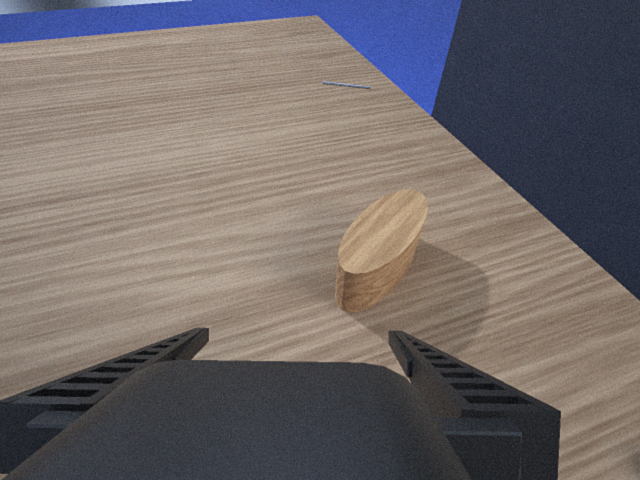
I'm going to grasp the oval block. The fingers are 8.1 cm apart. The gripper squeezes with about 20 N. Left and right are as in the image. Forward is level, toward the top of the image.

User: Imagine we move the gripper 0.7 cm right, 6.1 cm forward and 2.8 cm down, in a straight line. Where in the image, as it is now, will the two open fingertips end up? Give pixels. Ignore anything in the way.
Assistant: [253, 265] and [379, 267]

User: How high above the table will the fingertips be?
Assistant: 2.5 cm

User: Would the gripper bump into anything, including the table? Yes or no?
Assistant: Yes

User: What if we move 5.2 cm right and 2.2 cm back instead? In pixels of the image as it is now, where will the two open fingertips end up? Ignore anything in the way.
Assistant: [323, 385] and [522, 388]

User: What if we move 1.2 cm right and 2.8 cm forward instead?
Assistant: [245, 283] and [404, 285]

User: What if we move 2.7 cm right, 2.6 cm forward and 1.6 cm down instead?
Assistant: [278, 303] and [427, 305]

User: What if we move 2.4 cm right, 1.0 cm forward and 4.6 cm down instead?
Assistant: [274, 354] and [414, 356]

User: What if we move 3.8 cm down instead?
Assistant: [226, 366] and [377, 368]
